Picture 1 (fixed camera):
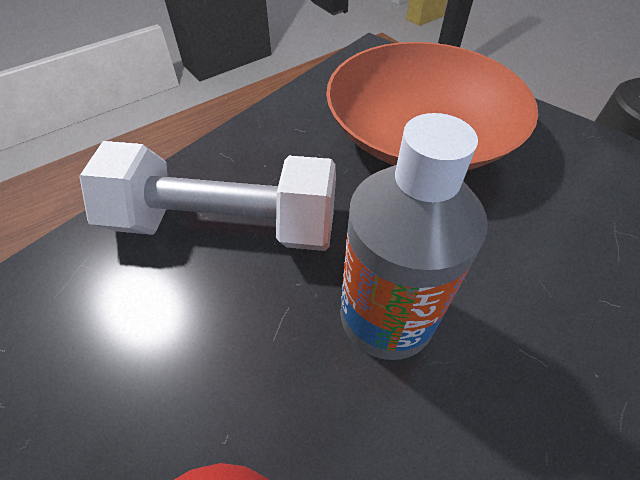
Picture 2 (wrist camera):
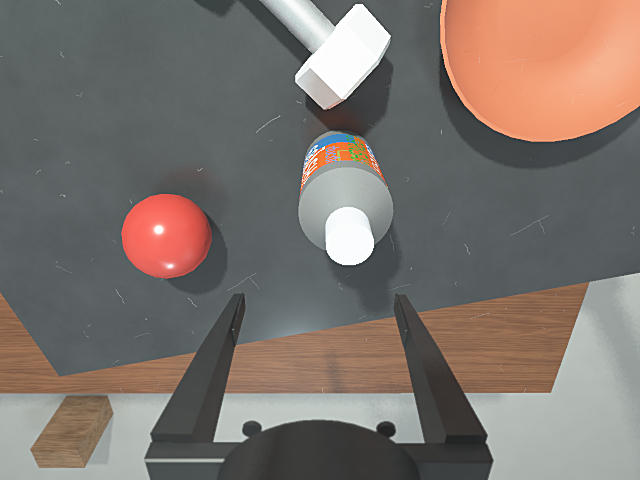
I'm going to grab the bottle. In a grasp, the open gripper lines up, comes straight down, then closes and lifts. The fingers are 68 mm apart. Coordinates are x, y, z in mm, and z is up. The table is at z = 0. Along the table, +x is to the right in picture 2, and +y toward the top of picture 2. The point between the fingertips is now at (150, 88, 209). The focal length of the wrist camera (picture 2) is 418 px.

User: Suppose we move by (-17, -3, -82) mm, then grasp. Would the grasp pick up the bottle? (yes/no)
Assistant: no

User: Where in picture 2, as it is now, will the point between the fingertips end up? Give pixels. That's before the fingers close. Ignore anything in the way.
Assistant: (292, 227)
